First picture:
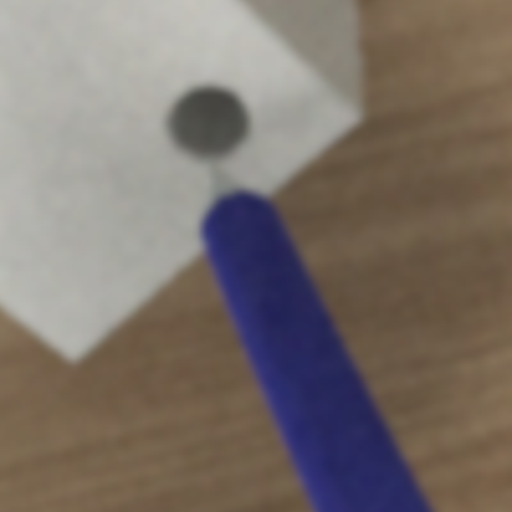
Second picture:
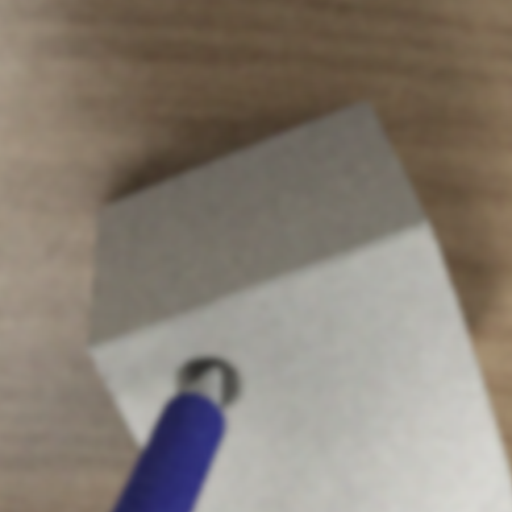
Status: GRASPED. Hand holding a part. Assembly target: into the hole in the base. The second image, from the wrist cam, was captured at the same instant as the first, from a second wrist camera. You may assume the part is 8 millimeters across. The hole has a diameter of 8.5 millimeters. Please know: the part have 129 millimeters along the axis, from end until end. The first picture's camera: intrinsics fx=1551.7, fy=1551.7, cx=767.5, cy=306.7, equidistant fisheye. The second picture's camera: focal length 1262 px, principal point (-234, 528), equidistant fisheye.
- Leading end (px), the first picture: (213, 167)
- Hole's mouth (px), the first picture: (210, 124)
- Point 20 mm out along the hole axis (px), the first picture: (200, 233)
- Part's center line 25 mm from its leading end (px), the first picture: (269, 294)
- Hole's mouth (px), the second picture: (206, 387)
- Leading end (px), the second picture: (216, 369)
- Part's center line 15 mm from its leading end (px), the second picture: (188, 432)
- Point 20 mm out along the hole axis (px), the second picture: (212, 481)
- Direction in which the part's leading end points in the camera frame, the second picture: [0.48, -0.58, 0.66]
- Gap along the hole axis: 2 mm
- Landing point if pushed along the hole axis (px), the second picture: (215, 361)
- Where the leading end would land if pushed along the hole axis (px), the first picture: (214, 157)
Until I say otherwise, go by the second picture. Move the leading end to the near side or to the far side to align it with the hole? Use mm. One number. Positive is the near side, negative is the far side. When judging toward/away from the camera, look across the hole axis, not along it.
-4
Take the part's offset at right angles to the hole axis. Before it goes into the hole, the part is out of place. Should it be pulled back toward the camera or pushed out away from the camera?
Pushed out
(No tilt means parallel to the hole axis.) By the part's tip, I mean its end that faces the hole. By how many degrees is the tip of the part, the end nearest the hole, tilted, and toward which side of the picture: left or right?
14° to the right
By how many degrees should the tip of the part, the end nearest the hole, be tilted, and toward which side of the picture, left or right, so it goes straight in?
14° to the left
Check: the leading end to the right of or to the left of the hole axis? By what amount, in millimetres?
1 mm right
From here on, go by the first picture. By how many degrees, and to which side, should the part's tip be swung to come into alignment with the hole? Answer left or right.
14 degrees, right
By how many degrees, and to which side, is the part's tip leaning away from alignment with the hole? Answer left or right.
14 degrees, left
